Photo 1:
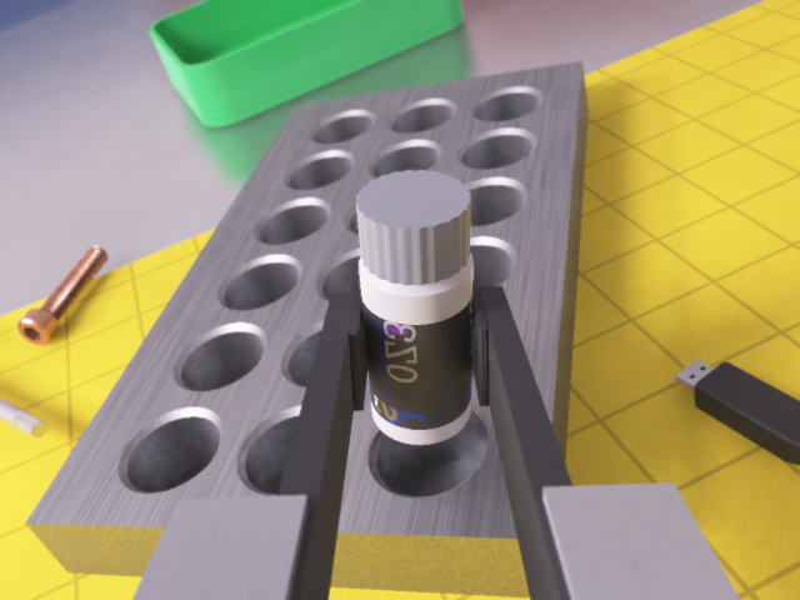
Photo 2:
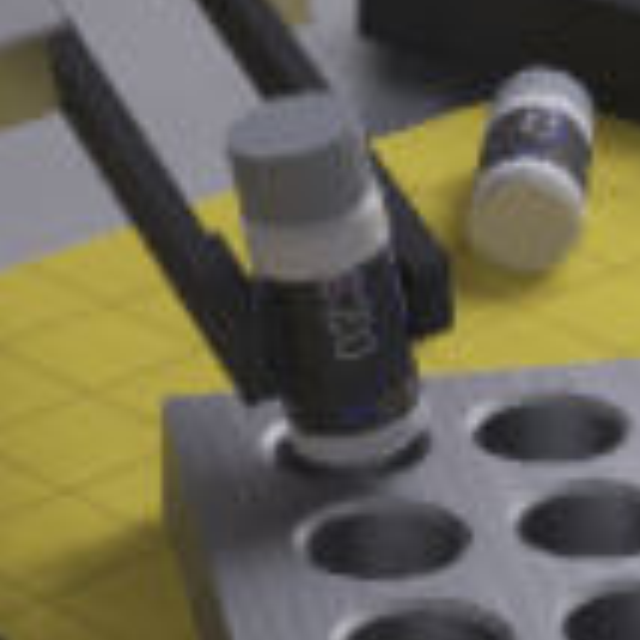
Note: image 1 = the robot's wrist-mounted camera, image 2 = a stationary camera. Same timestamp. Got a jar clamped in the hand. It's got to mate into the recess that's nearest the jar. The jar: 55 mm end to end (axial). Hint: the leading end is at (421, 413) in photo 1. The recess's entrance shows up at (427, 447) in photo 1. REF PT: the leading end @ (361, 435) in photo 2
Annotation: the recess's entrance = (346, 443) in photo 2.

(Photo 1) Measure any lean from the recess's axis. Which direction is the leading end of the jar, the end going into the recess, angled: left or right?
left
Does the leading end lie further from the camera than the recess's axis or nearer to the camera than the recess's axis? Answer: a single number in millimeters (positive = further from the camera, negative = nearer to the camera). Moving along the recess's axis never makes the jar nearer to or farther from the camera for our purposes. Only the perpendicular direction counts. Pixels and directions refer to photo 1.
+6.0
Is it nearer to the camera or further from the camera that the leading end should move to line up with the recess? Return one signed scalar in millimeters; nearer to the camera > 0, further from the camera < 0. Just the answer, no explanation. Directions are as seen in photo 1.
+6.0
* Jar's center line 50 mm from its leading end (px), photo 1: (414, 221)
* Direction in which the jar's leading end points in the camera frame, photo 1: [0.04, 0.79, 0.61]
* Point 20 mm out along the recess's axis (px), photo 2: (345, 328)
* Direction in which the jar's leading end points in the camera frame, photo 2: [0.15, 0.87, 0.47]
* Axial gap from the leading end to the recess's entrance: 4.2 mm
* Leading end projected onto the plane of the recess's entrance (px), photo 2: (361, 459)
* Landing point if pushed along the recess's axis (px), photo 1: (426, 426)
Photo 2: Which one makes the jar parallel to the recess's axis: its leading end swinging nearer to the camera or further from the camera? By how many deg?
Nearer, 4°
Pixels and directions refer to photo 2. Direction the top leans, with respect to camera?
Toward the camera.
